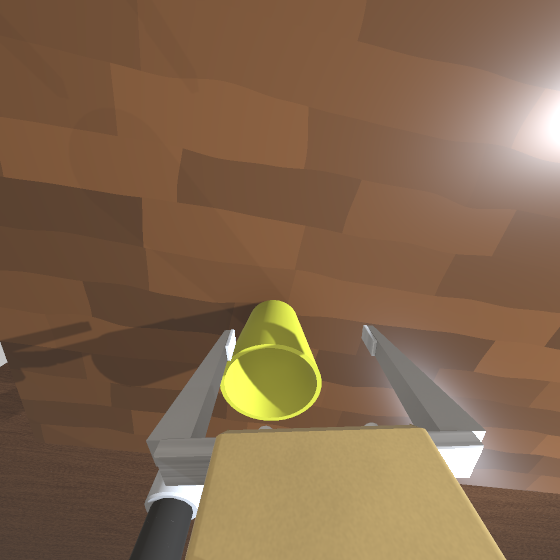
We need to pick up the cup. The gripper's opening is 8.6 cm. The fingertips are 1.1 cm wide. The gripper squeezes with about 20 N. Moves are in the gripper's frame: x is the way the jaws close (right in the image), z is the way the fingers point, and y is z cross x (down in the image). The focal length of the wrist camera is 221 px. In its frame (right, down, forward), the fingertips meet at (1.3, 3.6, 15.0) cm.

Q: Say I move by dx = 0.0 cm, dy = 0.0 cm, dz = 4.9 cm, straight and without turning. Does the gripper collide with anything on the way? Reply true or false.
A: false

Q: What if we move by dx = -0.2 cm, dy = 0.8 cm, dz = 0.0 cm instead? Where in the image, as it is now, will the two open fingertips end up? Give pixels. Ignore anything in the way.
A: (234, 345) and (358, 341)

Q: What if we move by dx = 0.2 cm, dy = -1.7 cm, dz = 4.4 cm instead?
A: (244, 287) and (348, 283)

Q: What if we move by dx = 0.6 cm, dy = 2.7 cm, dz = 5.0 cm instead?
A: (254, 327) and (346, 323)

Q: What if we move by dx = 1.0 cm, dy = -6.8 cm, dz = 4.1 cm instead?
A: (249, 225) and (366, 220)
